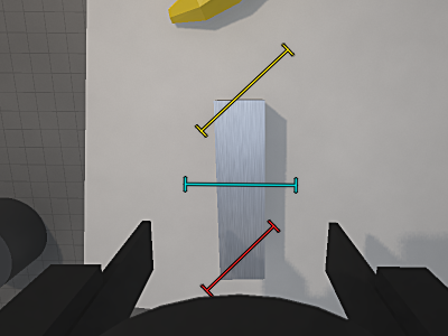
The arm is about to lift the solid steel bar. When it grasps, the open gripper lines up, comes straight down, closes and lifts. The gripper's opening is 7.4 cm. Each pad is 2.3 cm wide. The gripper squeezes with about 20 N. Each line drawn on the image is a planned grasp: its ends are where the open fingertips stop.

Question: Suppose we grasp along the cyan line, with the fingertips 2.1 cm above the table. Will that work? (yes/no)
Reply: yes
